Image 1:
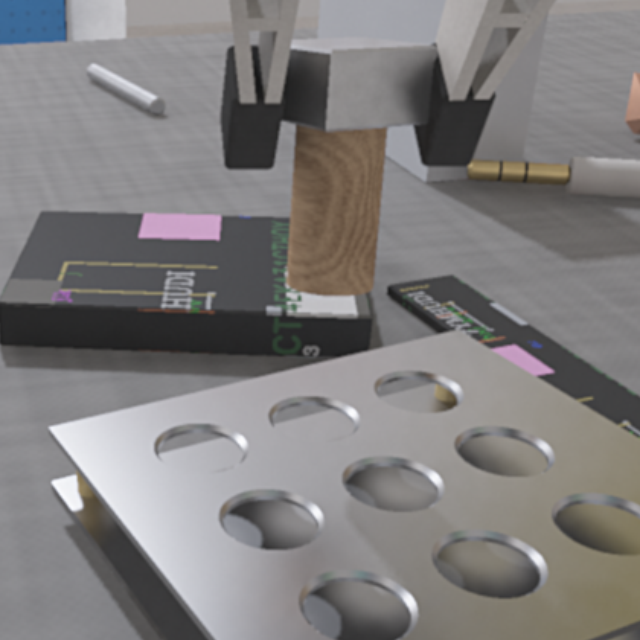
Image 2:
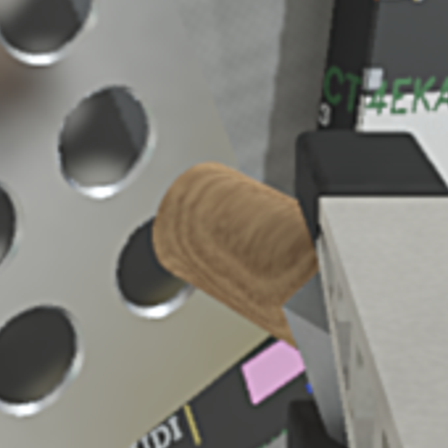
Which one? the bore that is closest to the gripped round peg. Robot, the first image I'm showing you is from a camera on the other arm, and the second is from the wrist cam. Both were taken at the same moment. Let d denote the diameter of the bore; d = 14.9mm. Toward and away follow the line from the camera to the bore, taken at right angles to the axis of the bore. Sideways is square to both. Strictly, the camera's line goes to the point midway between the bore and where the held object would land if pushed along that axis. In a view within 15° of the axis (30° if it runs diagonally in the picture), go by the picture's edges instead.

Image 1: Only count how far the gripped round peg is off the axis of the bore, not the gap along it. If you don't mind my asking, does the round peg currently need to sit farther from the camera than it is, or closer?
farther
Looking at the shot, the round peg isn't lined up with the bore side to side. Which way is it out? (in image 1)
Right
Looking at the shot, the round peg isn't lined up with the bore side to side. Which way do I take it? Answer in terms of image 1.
Left
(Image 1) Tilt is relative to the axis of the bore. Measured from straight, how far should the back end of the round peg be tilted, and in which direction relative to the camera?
7°, toward the camera
